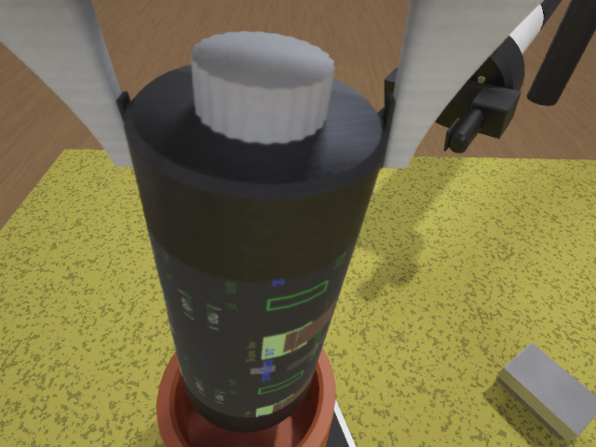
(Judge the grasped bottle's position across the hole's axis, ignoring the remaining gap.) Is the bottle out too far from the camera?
Yes

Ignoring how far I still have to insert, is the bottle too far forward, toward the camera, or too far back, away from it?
It's too far back.

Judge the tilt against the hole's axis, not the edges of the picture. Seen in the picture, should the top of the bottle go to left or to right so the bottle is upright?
left

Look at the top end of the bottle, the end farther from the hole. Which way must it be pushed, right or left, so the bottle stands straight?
Left

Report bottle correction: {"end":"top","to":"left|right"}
{"end":"top","to":"left"}

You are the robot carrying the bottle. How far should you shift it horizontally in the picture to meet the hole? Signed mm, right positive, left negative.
-2.2 mm
